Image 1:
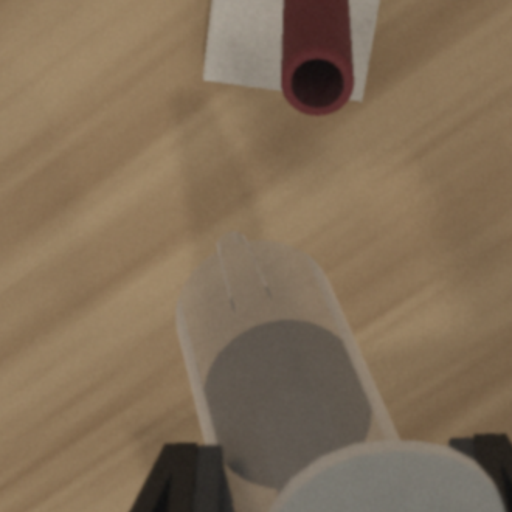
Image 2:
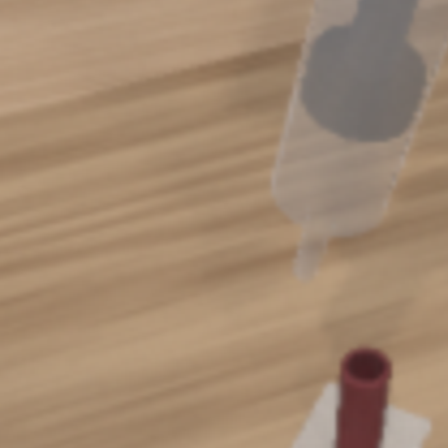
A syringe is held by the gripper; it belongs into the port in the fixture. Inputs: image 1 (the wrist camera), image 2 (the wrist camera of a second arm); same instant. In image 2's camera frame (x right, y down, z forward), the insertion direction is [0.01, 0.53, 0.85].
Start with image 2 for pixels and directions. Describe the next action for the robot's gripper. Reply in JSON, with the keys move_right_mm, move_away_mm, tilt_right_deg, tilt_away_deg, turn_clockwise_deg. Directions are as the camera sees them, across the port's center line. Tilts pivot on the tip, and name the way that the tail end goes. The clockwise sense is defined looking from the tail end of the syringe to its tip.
{"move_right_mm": 11.2, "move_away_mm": 4.7, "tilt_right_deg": -11, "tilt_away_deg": -2, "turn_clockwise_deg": 0}
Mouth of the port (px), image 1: (317, 83)
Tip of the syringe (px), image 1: (232, 245)
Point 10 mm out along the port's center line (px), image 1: (318, 117)
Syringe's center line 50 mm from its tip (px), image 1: (317, 491)
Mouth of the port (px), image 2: (366, 366)
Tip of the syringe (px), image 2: (303, 273)
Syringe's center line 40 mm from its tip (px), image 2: (372, 52)
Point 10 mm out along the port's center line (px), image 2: (369, 330)
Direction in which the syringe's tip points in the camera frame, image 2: [-0.19, 0.53, 0.83]
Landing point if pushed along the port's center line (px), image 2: (301, 383)
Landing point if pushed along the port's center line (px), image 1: (240, 134)
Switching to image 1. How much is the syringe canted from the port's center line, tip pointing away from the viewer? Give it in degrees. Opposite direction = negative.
5
